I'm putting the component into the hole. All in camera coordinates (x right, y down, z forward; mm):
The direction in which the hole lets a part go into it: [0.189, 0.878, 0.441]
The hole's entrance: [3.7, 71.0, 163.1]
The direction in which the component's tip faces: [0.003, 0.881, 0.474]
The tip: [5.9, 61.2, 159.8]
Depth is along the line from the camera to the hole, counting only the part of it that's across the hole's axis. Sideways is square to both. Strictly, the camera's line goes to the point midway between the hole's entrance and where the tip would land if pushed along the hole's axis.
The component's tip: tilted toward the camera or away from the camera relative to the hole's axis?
away
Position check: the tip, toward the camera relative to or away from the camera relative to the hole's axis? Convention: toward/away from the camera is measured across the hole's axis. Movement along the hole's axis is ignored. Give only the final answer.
away
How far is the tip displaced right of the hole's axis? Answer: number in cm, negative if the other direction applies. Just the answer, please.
0.43
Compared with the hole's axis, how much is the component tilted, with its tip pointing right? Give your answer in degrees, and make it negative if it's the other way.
-10
